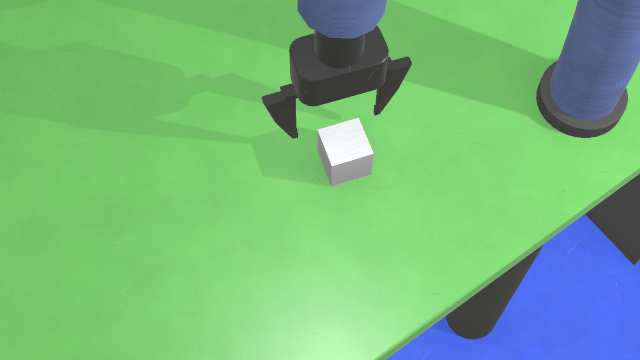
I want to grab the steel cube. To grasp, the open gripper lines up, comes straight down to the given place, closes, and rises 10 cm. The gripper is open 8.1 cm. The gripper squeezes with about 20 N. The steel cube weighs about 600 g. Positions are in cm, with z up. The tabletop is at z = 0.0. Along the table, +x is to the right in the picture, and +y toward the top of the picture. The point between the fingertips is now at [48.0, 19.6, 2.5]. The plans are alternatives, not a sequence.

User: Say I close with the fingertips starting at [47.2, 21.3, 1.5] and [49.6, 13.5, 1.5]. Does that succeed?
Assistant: Yes

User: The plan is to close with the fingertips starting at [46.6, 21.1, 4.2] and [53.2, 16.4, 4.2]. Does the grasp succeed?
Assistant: No.

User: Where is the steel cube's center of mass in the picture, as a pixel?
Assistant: [344, 152]

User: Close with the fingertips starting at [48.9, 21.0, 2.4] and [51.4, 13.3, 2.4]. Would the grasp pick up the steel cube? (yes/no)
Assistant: yes

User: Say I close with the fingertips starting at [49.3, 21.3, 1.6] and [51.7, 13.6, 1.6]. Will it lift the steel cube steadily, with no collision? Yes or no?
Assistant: Yes

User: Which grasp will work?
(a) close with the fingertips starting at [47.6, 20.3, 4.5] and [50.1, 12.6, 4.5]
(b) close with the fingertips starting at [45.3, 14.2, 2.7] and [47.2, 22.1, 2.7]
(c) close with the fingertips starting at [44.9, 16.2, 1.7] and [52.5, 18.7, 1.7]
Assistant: (c)

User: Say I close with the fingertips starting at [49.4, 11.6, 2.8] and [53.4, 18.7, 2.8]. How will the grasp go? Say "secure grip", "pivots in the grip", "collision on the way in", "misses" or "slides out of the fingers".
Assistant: slides out of the fingers

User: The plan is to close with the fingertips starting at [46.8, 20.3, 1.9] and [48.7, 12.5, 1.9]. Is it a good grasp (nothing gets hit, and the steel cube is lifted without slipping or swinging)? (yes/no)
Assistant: yes

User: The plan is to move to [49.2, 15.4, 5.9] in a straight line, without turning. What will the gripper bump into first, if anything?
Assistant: Nothing

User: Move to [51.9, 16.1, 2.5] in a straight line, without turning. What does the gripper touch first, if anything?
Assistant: The steel cube

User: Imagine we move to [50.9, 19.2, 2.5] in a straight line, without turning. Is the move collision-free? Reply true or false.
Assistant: false

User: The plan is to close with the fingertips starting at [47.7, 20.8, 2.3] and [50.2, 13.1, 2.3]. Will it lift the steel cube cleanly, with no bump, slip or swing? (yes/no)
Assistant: yes
